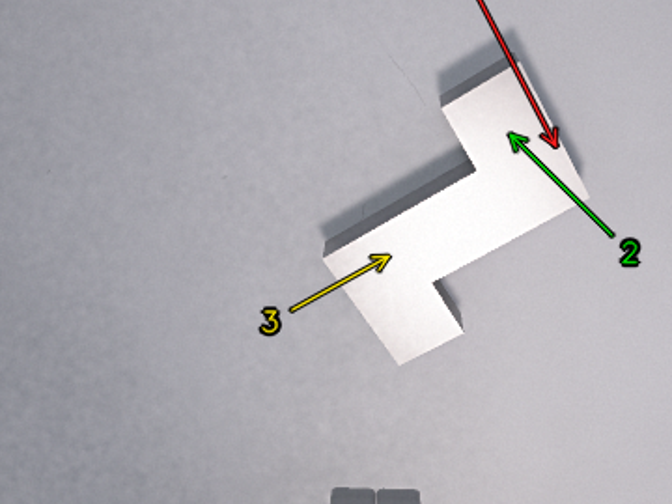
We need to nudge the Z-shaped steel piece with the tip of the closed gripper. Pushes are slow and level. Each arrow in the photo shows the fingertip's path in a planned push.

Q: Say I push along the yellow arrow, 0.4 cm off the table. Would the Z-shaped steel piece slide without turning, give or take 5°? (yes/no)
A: yes
